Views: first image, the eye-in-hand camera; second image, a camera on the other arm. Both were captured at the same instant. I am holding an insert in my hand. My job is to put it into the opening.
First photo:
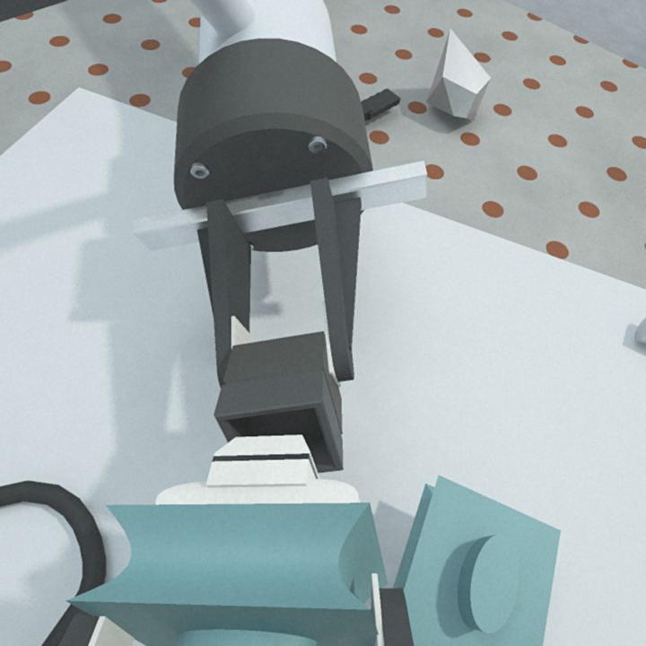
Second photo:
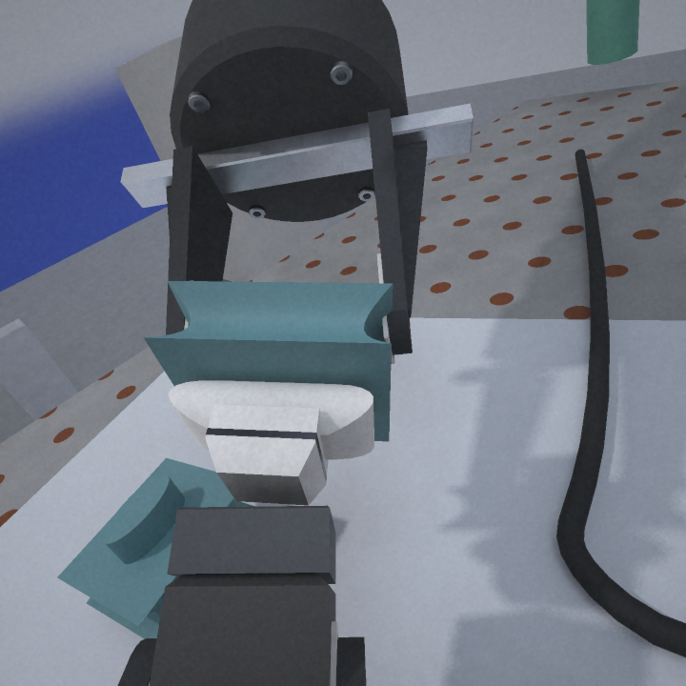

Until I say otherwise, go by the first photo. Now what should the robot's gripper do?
Swing the insert's tail end 2 deg right and 8 deg to the near side, pivoting on its tip. Twist it 3 deg counterclockwise, as seen from its tail end. Move the insert 1 mm right and 3 mm to the far side. Then push it straight in.

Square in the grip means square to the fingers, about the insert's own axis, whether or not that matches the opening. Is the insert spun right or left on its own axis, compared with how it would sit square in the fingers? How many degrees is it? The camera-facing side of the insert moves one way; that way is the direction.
left, 7 deg

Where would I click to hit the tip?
(276, 454)

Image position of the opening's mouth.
(281, 445)

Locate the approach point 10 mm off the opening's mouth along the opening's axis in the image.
(277, 483)

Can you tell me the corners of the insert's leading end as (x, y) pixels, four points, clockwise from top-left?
(235, 437), (301, 435), (314, 469), (254, 471)

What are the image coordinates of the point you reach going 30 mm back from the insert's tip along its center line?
(251, 614)

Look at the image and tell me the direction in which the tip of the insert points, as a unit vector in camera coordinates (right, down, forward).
[0.07, -0.69, 0.72]

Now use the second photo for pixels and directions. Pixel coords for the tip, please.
(265, 489)

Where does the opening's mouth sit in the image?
(265, 520)

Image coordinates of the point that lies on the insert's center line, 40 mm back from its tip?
(295, 318)

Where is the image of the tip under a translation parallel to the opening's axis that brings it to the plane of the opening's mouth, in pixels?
(263, 517)

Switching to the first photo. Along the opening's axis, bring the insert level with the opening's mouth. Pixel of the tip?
(278, 437)

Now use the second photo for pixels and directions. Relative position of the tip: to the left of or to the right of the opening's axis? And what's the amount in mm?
left, 1 mm

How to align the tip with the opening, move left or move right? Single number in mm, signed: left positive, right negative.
-1
